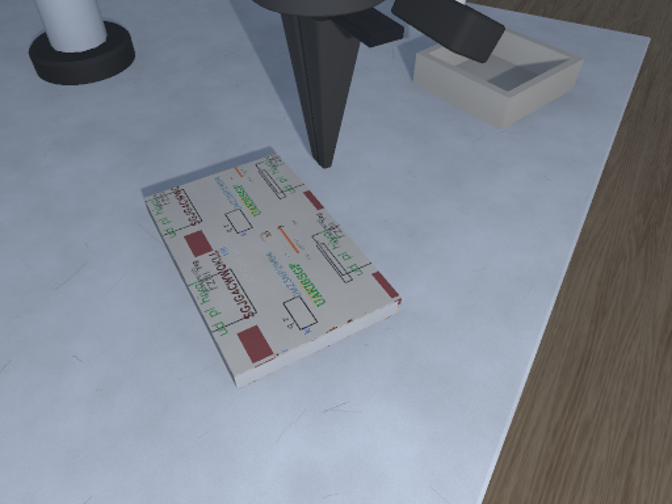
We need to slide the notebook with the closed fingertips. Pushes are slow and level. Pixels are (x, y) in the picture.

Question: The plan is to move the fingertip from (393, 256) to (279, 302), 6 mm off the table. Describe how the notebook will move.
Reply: It slides, and turns clockwise by about 30° (seen from above).
